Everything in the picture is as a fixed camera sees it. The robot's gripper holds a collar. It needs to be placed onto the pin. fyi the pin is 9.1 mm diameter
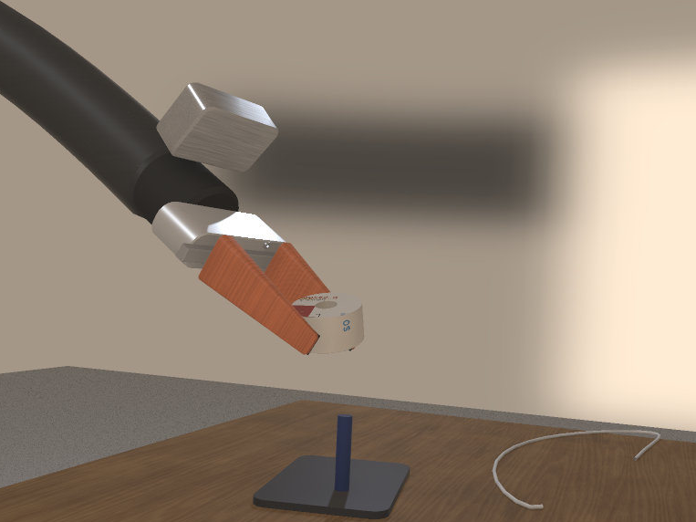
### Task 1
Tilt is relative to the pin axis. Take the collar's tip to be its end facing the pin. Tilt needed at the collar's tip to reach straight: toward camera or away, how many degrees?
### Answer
Toward, 19°
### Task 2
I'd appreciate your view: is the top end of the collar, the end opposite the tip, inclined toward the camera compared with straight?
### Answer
Yes
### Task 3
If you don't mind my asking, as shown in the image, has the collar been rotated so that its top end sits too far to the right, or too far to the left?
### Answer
Its top end sits 6° too far to the left.
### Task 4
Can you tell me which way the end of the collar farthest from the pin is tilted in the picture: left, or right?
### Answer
Left
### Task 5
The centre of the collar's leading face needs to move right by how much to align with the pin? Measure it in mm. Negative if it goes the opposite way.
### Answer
11.3
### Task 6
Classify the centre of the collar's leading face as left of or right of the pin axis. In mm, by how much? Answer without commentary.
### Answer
left, 11.3 mm
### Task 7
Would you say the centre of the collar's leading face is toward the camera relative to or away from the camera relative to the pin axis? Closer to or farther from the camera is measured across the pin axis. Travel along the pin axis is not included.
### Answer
toward
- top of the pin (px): (345, 415)
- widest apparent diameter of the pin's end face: 15 px
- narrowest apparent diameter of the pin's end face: 3 px
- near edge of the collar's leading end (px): (329, 353)
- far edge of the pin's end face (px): (345, 414)
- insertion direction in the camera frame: [-0.04, 1.00, 0.04]
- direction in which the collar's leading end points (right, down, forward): [0.06, 0.93, 0.36]
